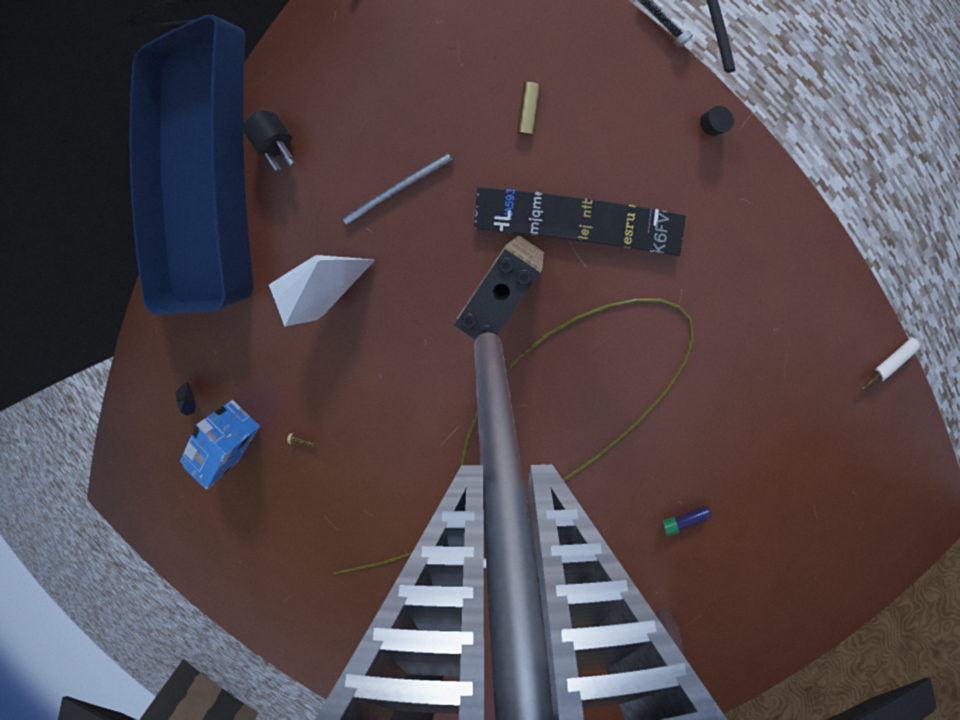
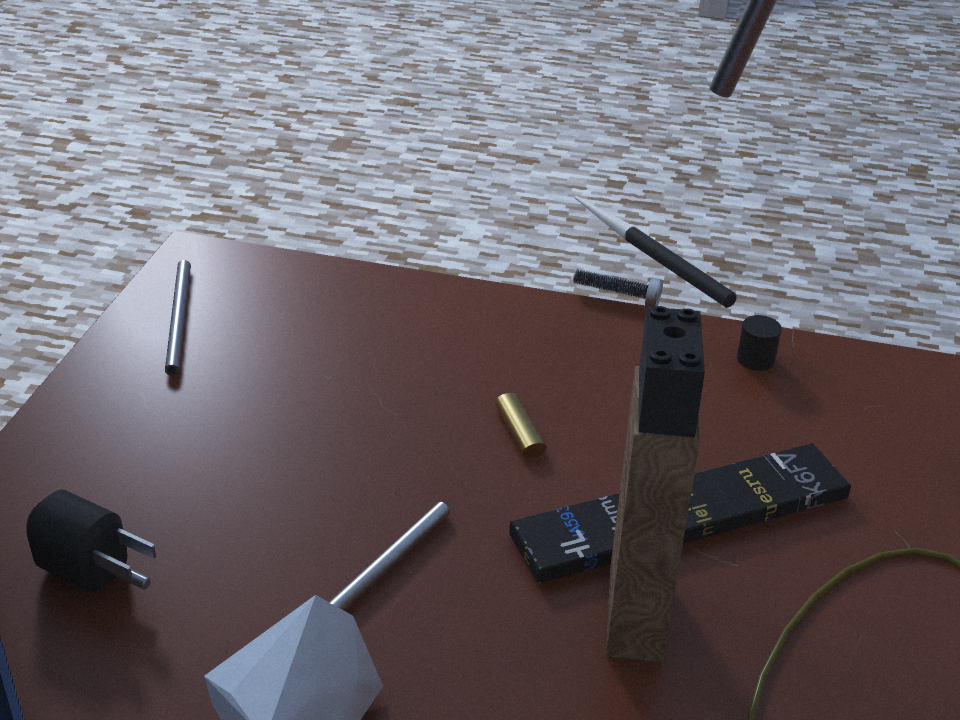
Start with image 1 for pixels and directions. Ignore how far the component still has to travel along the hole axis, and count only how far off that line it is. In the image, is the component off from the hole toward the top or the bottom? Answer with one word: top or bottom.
bottom

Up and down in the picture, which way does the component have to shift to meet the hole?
Up

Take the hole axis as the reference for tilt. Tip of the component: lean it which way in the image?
Right

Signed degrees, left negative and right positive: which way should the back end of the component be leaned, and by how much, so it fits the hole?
-7°

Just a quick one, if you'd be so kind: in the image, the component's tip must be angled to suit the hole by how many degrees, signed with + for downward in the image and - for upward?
+17°
